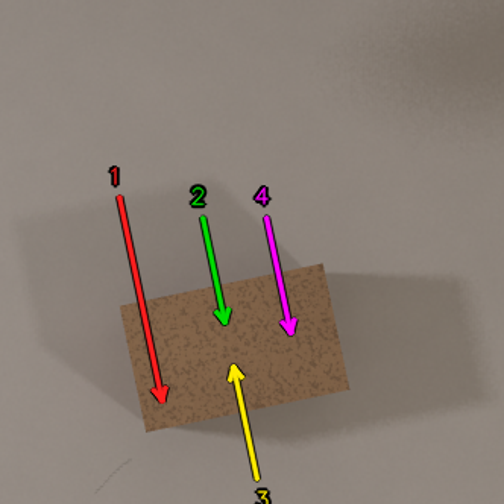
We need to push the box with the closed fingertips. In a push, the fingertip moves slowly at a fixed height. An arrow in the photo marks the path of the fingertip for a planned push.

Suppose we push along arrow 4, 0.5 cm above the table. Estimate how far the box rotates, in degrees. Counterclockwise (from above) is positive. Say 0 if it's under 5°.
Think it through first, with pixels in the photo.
The push goes from (266, 217) to (290, 332).
In the photo, it goes mostly down.
The center of mass is at (230, 348).
The push's line passes right of the center of mass.
Pushing down, right of the center of mass, turns it clockwise.
Answer: -37
